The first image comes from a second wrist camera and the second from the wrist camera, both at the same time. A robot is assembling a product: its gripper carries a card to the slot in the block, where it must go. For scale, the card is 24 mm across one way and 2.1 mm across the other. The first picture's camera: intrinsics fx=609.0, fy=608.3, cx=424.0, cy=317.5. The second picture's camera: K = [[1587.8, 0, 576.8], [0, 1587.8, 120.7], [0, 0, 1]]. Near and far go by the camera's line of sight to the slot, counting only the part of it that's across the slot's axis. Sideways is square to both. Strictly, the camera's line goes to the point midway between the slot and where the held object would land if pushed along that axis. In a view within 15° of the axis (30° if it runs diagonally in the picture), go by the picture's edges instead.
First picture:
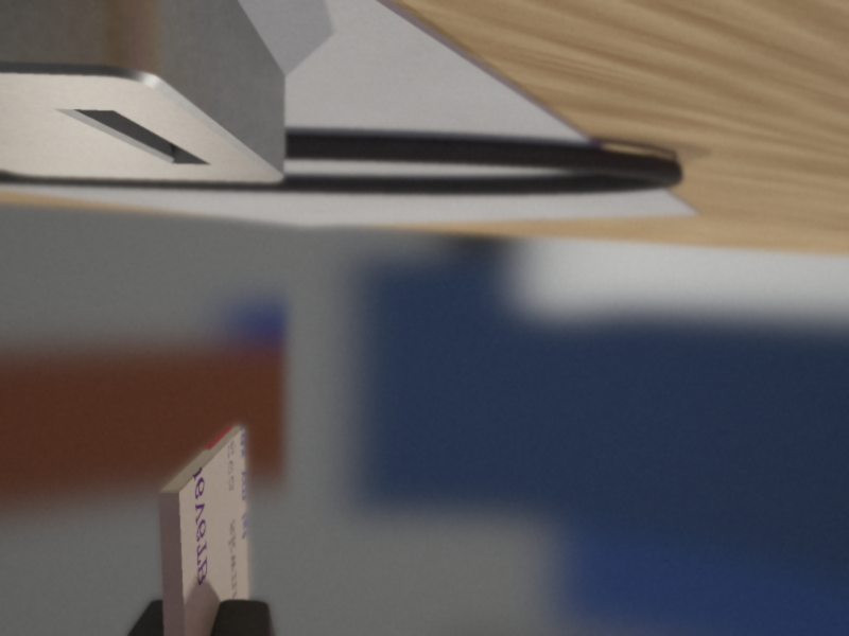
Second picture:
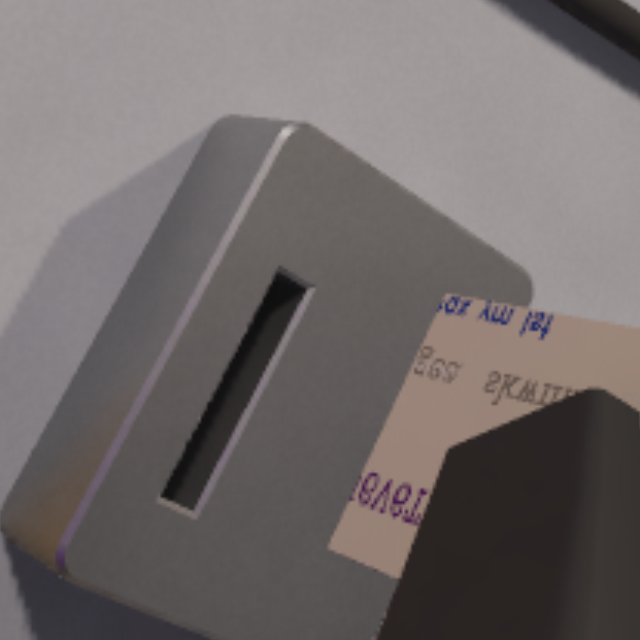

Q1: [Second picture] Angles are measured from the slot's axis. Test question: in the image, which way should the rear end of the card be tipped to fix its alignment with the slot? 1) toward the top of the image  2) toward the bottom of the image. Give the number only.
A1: 2

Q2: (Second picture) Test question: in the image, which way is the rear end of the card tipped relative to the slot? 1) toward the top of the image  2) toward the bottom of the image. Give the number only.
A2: 1

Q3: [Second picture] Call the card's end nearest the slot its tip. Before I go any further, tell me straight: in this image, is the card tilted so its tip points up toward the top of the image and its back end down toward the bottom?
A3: No

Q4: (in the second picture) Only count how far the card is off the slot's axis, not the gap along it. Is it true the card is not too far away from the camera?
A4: Yes

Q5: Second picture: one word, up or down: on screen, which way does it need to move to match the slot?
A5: down

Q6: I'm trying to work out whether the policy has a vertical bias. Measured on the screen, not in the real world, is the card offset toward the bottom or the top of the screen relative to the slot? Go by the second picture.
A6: Top

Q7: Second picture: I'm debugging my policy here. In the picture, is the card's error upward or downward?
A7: Upward
